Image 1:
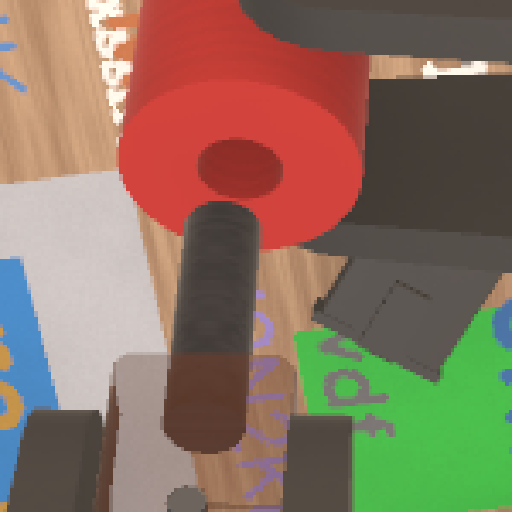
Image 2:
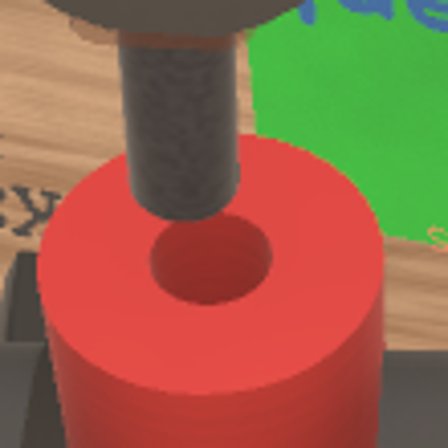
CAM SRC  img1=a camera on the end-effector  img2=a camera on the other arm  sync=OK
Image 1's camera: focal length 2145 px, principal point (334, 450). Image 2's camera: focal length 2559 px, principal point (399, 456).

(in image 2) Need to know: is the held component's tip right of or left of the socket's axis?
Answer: Left
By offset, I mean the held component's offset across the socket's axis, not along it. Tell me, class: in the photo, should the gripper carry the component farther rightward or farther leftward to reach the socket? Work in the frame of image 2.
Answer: It should carry it farther rightward.
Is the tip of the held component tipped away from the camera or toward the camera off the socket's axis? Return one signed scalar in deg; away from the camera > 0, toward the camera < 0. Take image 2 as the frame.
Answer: 1
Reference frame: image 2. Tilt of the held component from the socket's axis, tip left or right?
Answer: Left
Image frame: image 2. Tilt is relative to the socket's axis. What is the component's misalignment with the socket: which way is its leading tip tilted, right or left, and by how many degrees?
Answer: Left, 2 degrees
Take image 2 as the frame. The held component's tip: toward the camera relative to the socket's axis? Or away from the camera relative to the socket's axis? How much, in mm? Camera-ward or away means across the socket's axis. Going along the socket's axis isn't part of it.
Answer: Away, 1.1 mm
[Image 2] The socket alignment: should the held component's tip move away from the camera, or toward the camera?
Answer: Toward
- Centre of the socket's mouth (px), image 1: (240, 169)
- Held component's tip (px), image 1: (223, 226)
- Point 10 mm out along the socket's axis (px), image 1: (229, 269)
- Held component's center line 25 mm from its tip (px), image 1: (197, 494)
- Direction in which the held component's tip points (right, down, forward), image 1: [0.04, -0.78, 0.62]
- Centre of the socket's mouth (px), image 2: (210, 257)
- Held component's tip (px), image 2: (184, 182)
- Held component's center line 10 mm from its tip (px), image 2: (176, 46)
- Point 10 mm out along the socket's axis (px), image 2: (197, 126)
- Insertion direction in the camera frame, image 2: [0.01, 0.60, 0.80]
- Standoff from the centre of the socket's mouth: 4.8 mm
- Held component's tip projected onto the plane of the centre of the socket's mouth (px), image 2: (191, 244)
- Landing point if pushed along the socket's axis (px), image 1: (228, 179)
